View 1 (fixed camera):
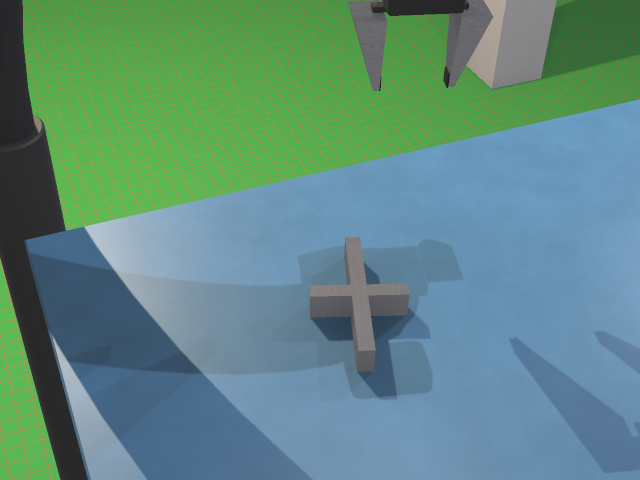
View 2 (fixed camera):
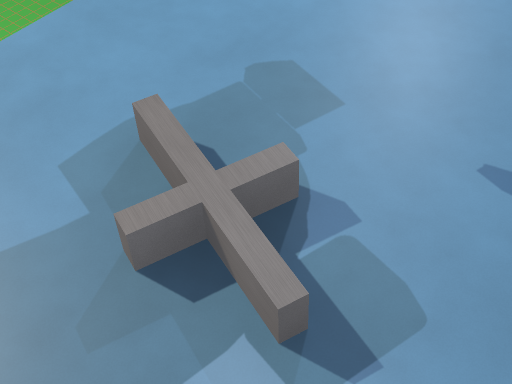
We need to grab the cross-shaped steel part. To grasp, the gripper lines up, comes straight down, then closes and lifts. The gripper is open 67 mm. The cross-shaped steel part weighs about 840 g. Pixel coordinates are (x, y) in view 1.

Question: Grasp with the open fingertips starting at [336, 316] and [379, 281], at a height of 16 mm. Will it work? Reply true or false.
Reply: true
